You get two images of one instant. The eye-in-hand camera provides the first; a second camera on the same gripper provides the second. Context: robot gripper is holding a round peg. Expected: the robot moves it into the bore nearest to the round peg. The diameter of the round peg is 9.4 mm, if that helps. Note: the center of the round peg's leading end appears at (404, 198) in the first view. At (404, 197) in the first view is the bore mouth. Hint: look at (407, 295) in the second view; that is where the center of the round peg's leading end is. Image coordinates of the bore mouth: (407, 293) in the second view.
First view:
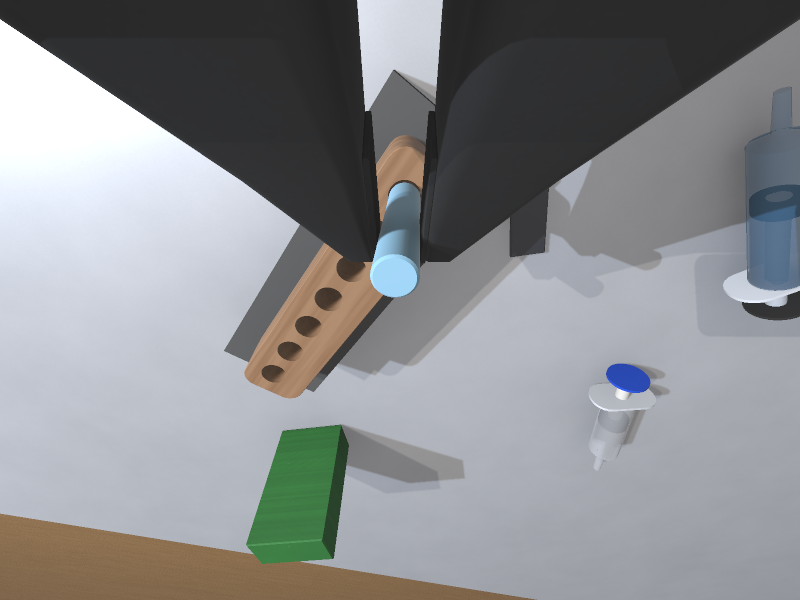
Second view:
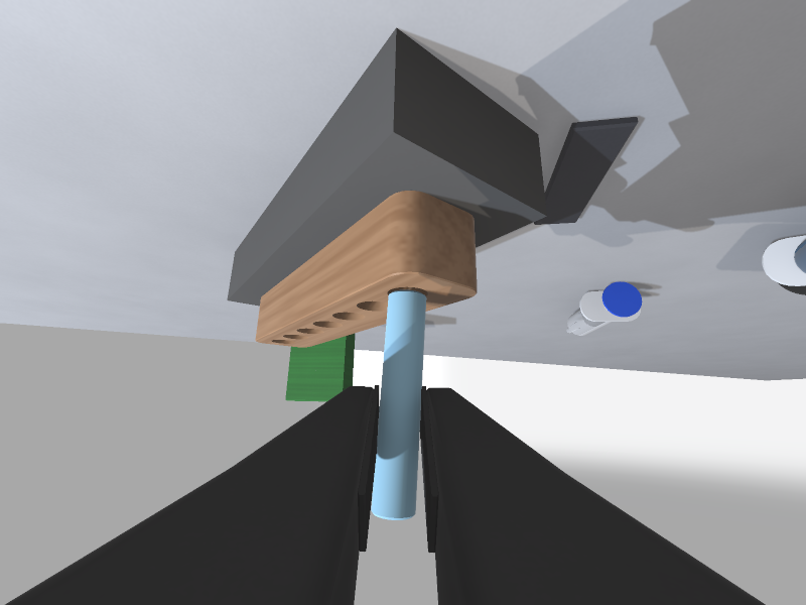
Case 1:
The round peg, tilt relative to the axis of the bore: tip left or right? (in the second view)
right

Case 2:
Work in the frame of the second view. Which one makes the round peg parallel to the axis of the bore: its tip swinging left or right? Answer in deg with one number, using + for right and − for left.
-3
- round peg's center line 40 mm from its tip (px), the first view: (397, 257)
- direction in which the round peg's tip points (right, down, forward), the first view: [0.05, -0.55, 0.83]
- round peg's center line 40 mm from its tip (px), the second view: (396, 470)
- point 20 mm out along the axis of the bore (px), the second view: (406, 375)
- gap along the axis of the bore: 0.4 mm
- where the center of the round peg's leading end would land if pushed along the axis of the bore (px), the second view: (407, 293)
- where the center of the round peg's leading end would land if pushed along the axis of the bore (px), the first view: (404, 197)
